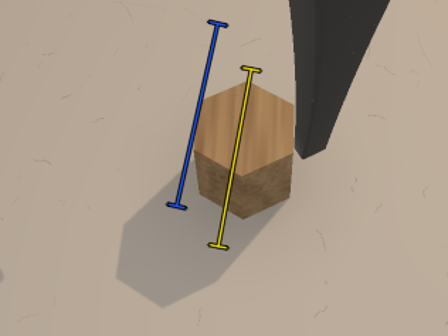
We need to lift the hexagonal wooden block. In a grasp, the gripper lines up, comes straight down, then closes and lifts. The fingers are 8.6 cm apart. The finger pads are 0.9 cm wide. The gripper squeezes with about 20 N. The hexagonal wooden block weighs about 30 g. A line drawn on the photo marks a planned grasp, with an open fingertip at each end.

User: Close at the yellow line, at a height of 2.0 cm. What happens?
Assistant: It's held firmly, and lifts cleanly.
